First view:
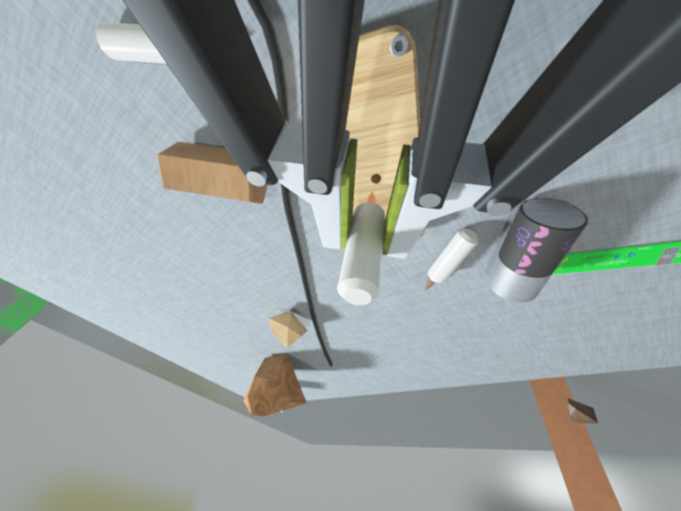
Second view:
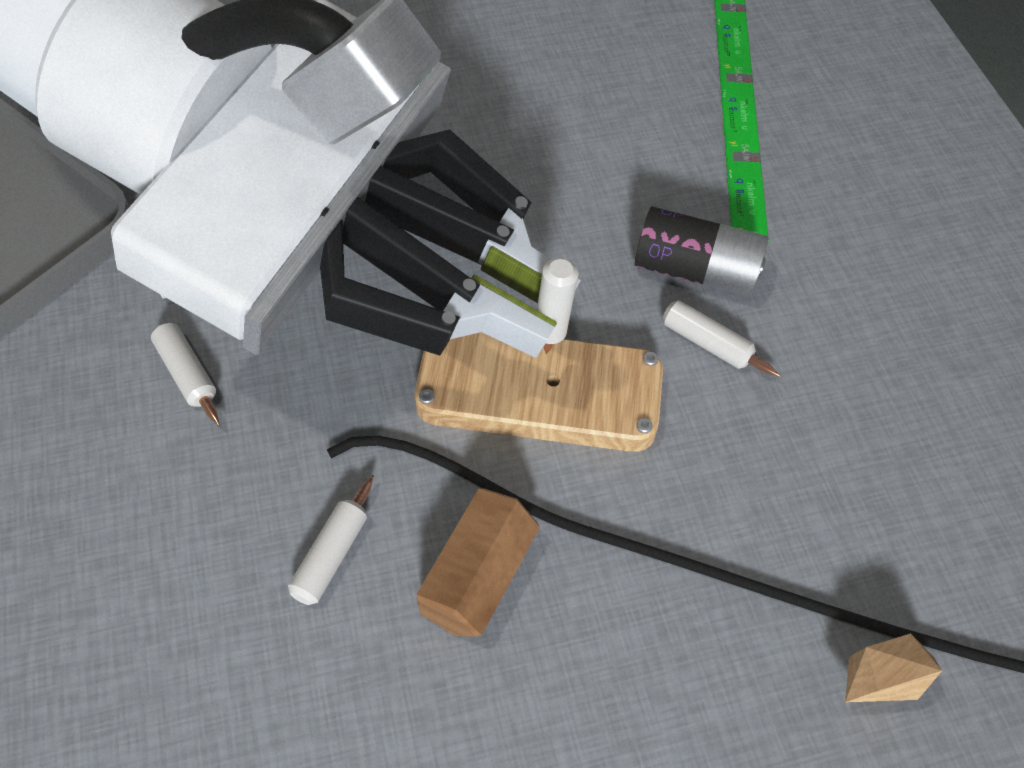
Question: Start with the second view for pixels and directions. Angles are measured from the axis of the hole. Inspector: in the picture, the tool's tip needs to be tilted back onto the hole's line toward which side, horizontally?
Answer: Right
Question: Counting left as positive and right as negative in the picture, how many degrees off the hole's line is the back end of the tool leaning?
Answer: -3°
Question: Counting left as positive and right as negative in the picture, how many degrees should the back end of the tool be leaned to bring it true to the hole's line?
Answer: 3°
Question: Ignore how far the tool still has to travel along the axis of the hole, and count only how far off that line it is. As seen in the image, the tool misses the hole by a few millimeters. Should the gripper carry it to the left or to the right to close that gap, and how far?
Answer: To the right, 3.5 mm
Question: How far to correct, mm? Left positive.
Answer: -3.5 mm
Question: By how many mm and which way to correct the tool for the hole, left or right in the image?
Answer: 3.5 mm right
